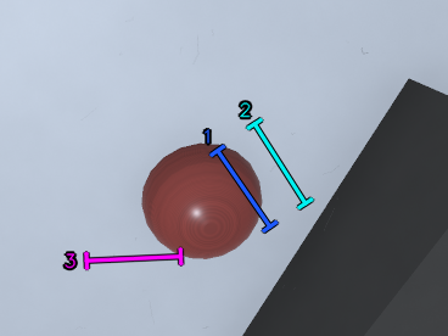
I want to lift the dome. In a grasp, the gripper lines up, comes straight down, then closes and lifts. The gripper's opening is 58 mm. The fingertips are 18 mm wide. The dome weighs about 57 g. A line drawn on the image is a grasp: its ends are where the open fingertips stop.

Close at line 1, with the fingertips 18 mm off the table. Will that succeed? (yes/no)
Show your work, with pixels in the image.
Open fingertips: (217, 150) and (269, 226)
Way in: clear.
The fingers overlap it by 14 mm from their tips.
They meet a corner or a slope.
That's too steep for friction to hold.
Answer: no
